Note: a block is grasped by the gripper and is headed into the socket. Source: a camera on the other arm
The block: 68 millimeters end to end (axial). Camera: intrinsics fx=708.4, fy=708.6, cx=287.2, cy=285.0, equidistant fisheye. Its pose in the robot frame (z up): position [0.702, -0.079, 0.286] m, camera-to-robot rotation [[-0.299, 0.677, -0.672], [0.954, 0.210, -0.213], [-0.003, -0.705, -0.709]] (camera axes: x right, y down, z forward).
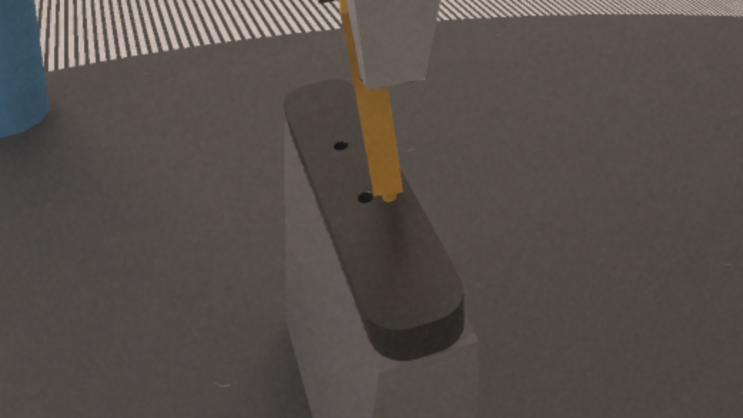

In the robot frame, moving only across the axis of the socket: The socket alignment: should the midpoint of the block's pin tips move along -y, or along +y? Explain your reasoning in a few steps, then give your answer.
Move right ≈ -11.1 mm, along [-0.31, 0.93, 0.21]
Move to the far side ≈ 9.9 mm, along [-0.95, -0.32, 0.04]
y: -11.1 × 0.93 + 9.9 × -0.32 = -13.5 mm
So: -y
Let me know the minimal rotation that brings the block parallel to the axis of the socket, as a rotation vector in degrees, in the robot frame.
[0, 0, 0]
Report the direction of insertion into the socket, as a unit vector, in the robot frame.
[-0.10, 0.19, -0.98]
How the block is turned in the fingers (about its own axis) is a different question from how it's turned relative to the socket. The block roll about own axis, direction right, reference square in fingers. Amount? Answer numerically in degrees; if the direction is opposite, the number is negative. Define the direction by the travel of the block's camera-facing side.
-13
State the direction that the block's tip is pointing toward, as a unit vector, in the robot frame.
[-0.10, 0.19, -0.98]
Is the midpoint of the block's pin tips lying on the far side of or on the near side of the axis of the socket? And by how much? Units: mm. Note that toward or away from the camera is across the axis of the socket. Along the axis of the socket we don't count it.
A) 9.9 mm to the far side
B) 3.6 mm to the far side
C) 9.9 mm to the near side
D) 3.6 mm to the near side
C
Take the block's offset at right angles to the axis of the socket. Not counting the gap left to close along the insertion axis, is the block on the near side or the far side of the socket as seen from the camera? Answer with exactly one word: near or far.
near
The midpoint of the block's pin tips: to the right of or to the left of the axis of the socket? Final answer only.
right
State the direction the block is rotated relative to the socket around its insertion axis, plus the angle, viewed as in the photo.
clockwise, 13°
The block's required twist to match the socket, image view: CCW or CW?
CCW
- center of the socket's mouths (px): (352, 170)
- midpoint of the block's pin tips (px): (385, 167)
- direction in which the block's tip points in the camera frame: [0.21, 0.66, 0.72]
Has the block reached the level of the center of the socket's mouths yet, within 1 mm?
no
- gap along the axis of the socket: 6.7 mm
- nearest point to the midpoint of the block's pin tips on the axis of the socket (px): (349, 155)
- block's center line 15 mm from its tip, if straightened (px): (379, 130)
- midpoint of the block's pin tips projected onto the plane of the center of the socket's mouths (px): (388, 182)
